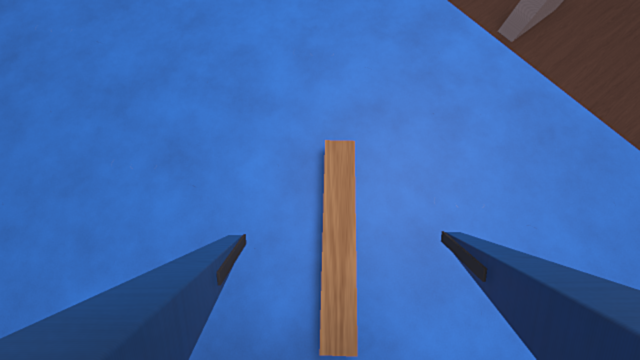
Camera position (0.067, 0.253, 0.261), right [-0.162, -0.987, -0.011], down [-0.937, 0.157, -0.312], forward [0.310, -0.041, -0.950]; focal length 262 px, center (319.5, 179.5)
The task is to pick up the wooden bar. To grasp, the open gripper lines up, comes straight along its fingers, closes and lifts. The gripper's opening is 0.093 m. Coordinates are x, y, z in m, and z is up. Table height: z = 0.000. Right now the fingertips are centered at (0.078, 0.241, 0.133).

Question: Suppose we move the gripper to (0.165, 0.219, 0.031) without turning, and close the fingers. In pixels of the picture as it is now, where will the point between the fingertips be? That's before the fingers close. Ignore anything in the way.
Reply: (341, 153)

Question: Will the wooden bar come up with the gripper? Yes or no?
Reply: No

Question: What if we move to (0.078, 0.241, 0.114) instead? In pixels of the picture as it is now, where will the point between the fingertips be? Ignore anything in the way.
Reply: (340, 241)

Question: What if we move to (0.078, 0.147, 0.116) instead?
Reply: (507, 212)

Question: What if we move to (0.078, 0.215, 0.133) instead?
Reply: (397, 228)

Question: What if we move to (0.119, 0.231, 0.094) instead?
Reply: (342, 180)

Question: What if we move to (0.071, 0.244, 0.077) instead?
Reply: (335, 257)

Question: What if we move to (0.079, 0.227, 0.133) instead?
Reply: (371, 230)

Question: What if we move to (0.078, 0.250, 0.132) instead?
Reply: (325, 240)

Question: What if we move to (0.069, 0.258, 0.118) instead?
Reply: (313, 263)
